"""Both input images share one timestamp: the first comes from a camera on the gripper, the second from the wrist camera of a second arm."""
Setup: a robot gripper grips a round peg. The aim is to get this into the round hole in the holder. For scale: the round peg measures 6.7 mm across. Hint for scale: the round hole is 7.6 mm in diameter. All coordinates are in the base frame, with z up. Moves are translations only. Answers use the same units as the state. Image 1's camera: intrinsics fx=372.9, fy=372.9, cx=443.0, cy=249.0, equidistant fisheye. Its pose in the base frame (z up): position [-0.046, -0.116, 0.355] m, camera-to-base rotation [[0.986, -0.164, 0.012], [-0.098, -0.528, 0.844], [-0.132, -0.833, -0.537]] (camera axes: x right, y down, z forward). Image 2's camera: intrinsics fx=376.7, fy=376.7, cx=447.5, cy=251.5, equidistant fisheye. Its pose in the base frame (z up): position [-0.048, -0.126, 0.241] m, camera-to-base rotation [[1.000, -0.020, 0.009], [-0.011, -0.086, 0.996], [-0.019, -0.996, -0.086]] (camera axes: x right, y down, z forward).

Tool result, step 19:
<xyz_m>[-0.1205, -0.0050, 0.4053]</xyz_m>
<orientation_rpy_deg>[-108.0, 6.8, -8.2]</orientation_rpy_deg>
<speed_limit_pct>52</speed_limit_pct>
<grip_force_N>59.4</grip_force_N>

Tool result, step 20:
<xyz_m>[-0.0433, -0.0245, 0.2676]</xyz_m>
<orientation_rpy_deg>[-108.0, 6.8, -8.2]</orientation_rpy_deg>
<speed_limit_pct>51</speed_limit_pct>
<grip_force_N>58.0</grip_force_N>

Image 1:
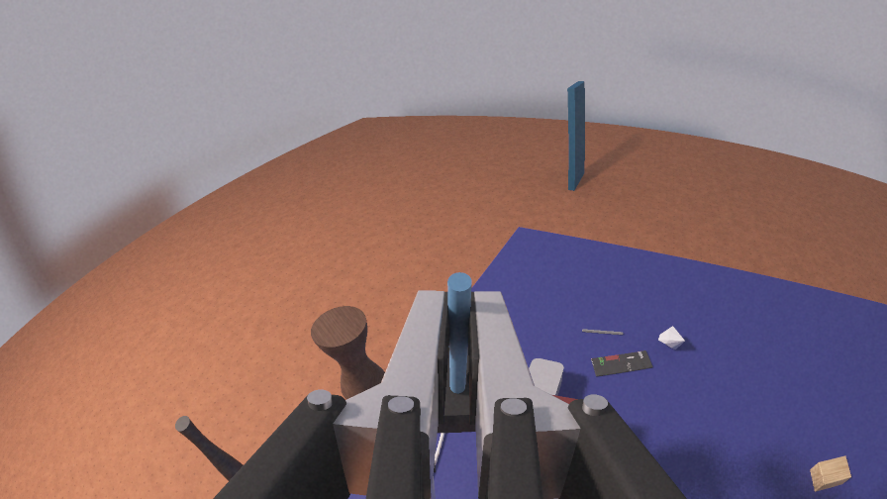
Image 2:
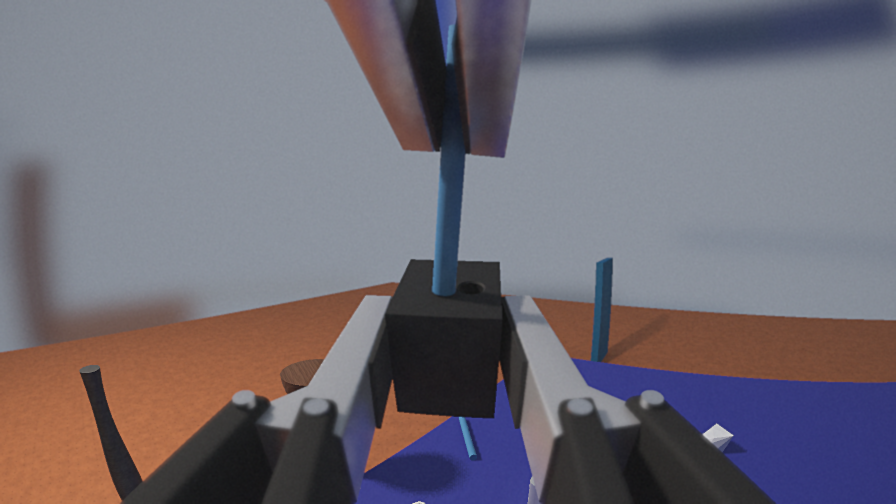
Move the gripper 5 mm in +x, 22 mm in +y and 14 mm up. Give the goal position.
[-0.0383, -0.0025, 0.2816]
